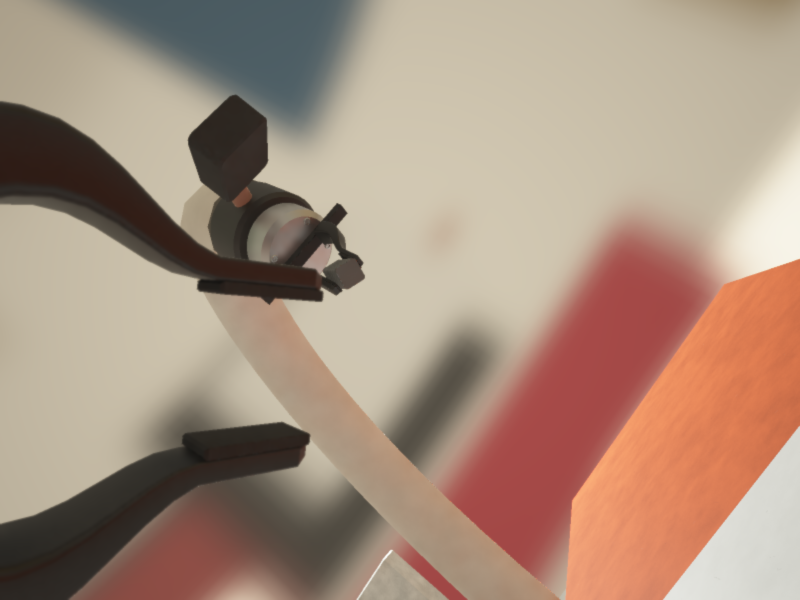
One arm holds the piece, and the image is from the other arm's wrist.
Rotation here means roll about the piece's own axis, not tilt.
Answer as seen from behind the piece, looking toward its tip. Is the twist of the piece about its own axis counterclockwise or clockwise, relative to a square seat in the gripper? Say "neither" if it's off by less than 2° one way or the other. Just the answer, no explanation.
Counterclockwise
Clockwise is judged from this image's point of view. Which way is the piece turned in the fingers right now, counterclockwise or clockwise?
Clockwise
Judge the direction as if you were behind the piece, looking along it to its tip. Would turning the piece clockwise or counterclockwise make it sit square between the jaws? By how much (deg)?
18° clockwise
